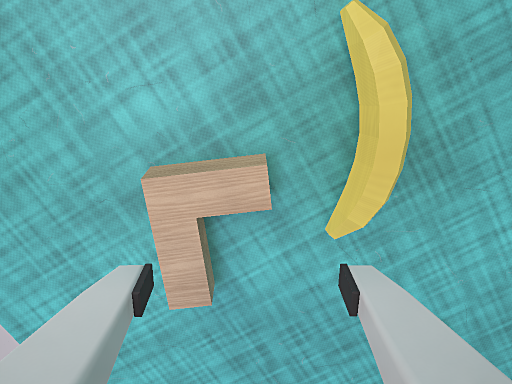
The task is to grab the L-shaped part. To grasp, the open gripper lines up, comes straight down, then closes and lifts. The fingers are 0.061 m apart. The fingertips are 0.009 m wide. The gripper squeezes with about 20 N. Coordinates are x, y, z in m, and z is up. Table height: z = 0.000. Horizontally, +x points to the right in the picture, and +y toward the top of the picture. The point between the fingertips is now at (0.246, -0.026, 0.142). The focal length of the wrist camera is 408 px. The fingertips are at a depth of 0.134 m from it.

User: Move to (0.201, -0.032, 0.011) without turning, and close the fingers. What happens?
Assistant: A finger hits the L-shaped part on the way in.
